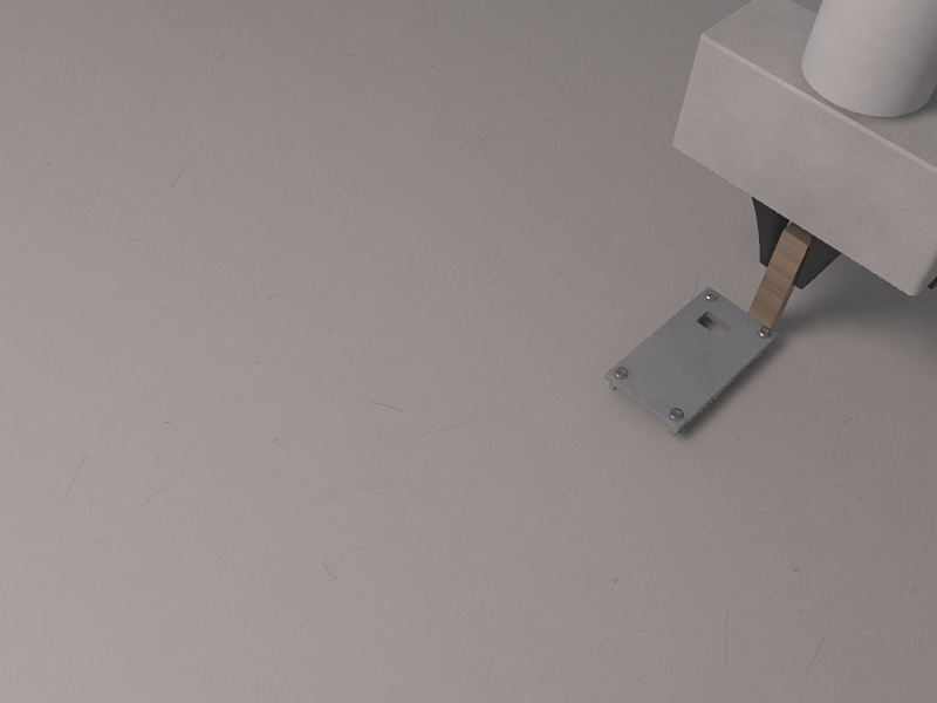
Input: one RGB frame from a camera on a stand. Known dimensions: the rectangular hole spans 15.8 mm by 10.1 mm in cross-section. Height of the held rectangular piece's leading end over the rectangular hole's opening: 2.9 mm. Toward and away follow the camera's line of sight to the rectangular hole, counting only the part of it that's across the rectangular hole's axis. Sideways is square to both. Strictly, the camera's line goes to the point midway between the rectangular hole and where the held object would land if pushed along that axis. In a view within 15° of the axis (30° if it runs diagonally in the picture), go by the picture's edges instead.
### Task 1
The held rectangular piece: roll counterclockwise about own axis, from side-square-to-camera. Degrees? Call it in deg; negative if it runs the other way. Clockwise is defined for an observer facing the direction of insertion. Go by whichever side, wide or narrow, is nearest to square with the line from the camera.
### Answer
-17
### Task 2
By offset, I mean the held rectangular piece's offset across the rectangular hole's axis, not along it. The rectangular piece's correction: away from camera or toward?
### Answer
Toward the camera.
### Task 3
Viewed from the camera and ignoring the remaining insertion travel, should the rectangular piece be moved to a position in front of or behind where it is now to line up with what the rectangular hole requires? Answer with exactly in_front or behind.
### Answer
in_front
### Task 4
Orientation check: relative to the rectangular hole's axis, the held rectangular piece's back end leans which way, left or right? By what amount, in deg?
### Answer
Right, 1 degree
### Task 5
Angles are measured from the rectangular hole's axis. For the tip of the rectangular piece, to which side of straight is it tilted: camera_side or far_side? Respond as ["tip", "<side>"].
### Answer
["tip", "far_side"]
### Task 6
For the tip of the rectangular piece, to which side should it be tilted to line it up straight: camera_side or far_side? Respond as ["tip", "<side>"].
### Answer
["tip", "camera_side"]
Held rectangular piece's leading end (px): (763, 316)
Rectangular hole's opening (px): (714, 324)
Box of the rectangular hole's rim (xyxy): [695, 310, 732, 338]
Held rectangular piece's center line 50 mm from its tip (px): (792, 251)
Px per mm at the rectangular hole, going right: 2.0
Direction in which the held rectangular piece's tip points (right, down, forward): [-0.06, 0.59, 0.81]
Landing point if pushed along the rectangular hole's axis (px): (761, 320)
